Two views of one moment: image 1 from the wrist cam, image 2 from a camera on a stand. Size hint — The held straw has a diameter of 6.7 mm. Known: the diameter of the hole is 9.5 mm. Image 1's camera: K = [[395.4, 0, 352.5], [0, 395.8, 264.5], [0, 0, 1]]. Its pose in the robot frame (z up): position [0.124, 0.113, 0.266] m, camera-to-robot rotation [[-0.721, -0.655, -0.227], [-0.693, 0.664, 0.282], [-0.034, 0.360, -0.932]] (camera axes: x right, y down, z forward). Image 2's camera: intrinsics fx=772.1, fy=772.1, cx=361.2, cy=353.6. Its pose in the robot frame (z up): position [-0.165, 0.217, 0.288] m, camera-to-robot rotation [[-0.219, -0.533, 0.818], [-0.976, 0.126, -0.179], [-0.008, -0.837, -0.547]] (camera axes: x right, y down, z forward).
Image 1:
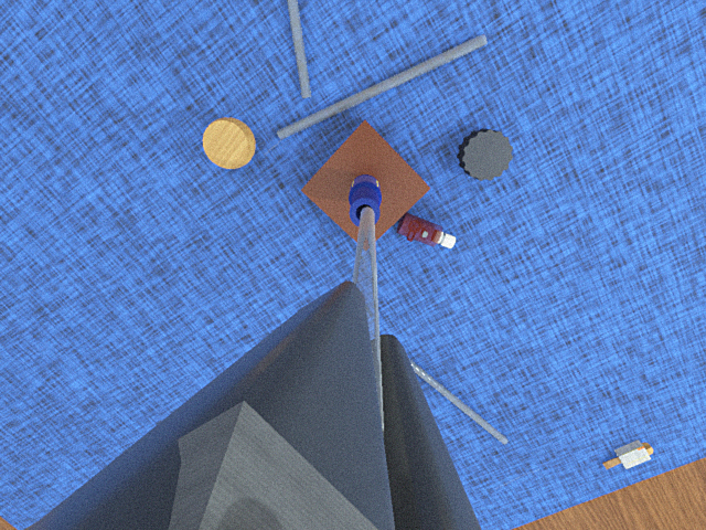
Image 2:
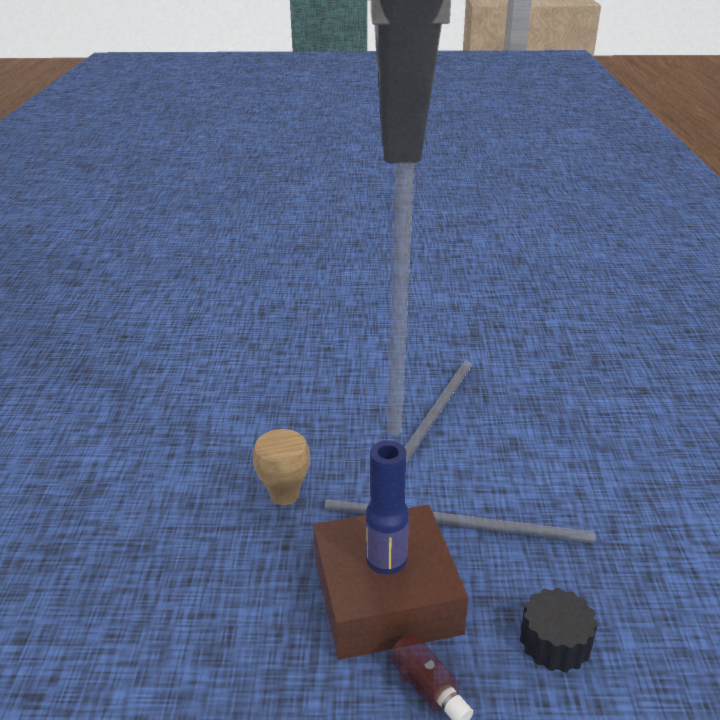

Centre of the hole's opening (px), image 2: [388, 452]
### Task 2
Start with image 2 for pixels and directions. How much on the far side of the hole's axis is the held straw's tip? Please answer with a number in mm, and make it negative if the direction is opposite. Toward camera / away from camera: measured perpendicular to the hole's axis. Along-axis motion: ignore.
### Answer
1.3
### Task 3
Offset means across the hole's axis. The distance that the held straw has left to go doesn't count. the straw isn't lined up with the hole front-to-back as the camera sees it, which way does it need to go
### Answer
forward, toward the camera
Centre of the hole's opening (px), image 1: [364, 213]
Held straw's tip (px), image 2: [394, 430]
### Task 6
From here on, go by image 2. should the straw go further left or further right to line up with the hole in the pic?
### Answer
further left
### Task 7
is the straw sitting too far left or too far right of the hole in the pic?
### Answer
too far right
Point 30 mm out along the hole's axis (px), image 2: [389, 397]
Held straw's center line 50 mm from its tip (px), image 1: [366, 239]
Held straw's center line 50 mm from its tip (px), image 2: [398, 330]
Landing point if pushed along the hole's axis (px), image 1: [367, 208]
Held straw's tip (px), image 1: [367, 213]
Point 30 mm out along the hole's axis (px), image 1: [364, 229]
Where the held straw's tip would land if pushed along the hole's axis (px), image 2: [393, 450]
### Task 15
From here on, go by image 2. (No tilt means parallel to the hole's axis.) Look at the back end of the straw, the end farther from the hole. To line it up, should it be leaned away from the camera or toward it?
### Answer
Toward it
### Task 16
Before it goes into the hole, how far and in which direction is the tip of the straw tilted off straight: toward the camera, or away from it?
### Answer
3° toward the camera
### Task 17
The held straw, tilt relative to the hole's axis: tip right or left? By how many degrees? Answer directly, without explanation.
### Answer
Left, 1°
